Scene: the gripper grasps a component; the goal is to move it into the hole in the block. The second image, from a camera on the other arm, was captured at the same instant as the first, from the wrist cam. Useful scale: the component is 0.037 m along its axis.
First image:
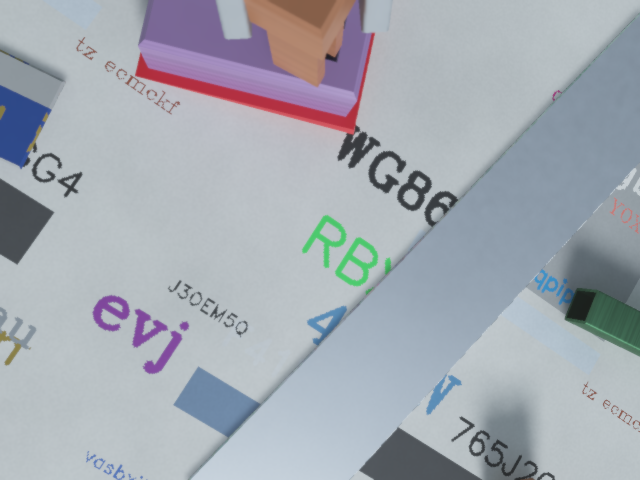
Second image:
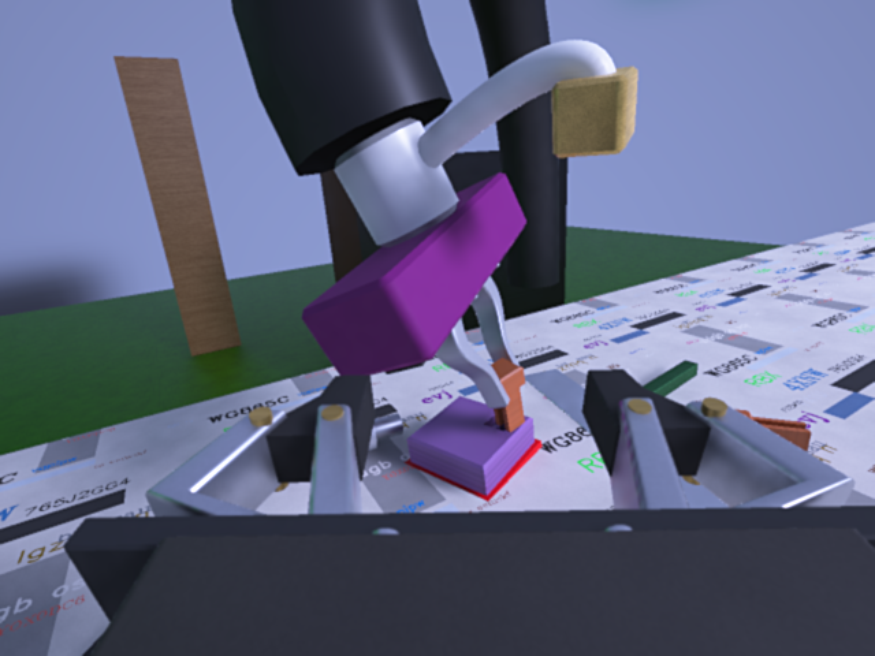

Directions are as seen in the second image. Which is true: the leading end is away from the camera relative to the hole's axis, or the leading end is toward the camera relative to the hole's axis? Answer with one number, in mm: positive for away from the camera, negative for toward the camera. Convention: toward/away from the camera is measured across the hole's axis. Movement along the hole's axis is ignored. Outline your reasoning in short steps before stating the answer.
The second image: leading end at (510, 422), hole at (499, 421)
The first image: leading end at (307, 54), hole at (315, 27)
Let g be the gap along the axis, d the offset away from the second image's camera, and s the offset to the right in the second image
s ≈ 5.7 mm
In the second image it looks -1.0 mm out along the axis: 0.82 g + 0.57 d - 0.01 s = -1.0
In the first image it looks 0.2 mm across the axis (right is positive): 0.78 d + 0.62 s = 0.2
Solving: g = 1.8 mm, d = -4.3 mm
Answer: -4.3

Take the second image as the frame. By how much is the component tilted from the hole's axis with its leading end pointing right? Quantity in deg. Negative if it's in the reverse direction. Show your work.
Leading end at (510, 422)
30 mm back along its center line: (503, 378)
If it were straight, that would be at (506, 375)
The difference has a component of 4.1 px left
At about 1.93 px/mm, that's 4.1 / 1.93 = 2.1 mm
Its tail end leans asin(2.1 / 30) = 4° that way, so its leading end points right
Answer: 4

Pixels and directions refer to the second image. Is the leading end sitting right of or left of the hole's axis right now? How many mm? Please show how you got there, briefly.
Leading end at (510, 422), hole at (499, 421)
Gap along the axis ≈ 1.9 mm
Pushed straight in, it lands at (510, 425)
Its miss has a component of 10.4 px right
Scale that way ≈ 1.81 px/mm
Offset = 10.4 / 1.81 = 5.7 mm
Answer: 5.7 mm right

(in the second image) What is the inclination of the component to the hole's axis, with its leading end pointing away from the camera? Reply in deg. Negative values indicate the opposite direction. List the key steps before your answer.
If it were straight, the component would be seen about 55° from end-on
It's seen about 49° from end-on
Its tail end leans 55 - 49 = 6° toward the camera, so its leading end points away from the camera
Answer: 6

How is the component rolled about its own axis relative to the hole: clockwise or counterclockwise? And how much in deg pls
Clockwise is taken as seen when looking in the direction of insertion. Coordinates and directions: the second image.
17 degrees clockwise

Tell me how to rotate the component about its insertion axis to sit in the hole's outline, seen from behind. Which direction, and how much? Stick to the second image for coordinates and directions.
Counterclockwise, 17 degrees

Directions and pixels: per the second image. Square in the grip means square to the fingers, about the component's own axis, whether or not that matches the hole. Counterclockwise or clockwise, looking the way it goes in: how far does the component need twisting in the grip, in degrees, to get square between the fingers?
counterclockwise, 32 degrees

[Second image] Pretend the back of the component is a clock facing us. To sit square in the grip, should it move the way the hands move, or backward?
It should move backward, 32°.
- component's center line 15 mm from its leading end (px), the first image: (306, 27)
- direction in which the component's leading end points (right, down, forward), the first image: [0.00, 0.06, 1.00]
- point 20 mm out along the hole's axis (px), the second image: (497, 391)
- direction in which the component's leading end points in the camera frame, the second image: [0.20, 0.86, 0.47]
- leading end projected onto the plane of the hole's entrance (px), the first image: (306, 57)
